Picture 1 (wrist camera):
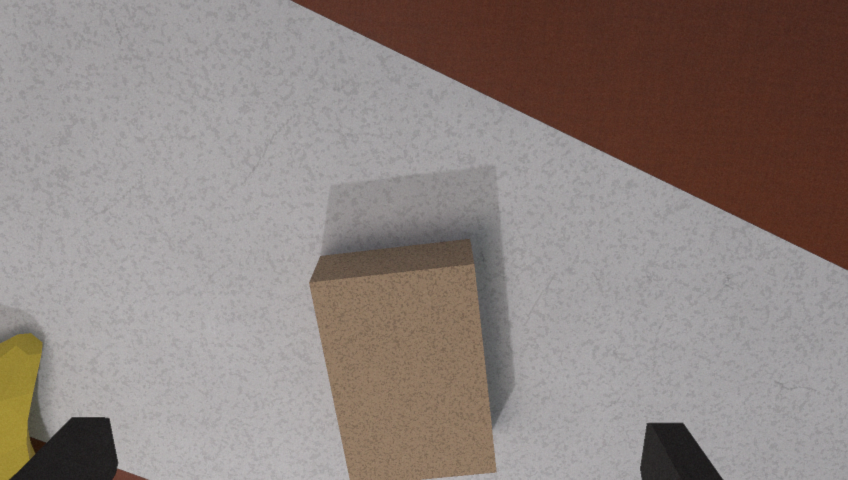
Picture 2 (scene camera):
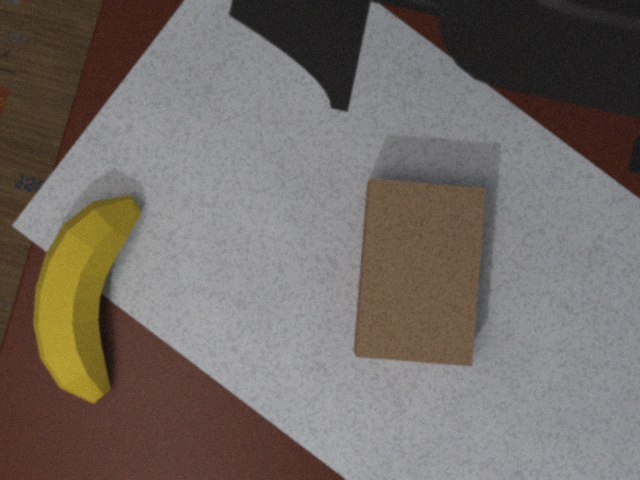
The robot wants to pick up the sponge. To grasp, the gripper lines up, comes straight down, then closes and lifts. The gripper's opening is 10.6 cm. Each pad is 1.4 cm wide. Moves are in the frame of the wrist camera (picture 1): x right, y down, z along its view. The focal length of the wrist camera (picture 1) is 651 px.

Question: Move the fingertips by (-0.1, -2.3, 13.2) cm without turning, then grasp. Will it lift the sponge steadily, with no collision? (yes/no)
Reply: yes
